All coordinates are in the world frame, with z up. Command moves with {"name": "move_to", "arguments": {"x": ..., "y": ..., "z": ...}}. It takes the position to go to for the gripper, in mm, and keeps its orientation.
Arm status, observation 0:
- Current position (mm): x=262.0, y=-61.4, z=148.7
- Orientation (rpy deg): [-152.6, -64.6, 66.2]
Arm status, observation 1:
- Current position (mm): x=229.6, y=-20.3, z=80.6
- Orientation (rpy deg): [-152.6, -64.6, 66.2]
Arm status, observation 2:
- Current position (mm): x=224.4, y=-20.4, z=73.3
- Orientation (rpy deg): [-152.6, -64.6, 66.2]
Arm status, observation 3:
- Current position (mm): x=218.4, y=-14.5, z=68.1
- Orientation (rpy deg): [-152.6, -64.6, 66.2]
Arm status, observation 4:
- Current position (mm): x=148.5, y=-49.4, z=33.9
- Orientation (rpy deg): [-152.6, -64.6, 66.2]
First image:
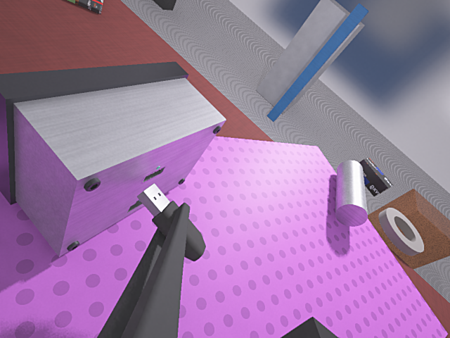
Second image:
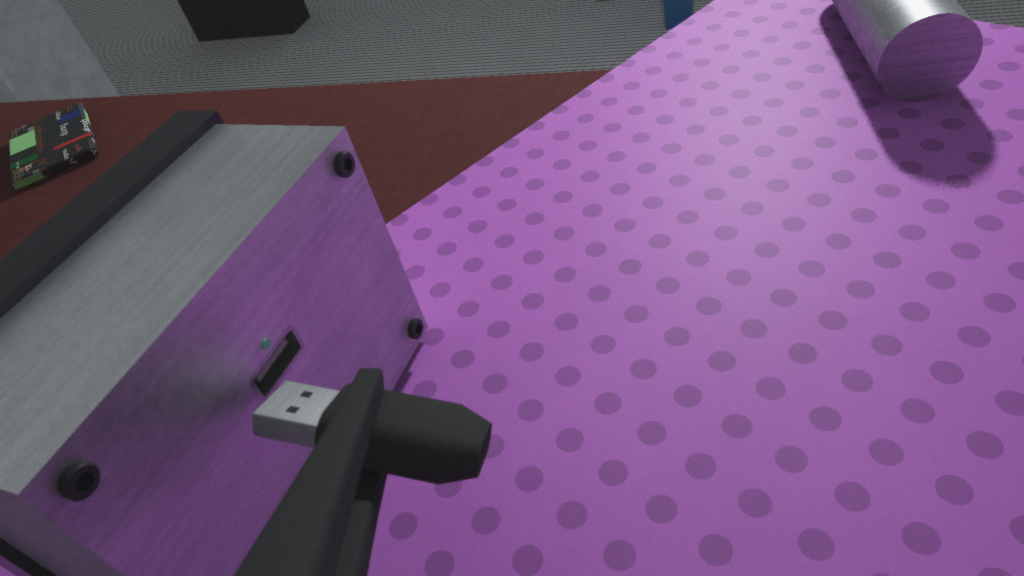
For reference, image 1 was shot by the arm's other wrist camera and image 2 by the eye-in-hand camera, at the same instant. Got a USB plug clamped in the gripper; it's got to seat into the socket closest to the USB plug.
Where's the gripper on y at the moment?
-49.4 mm

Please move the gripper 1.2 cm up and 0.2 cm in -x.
{"name": "move_to", "arguments": {"x": 146.5, "y": -49.4, "z": 45.9}}

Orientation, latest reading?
[-152.6, -64.6, 66.2]
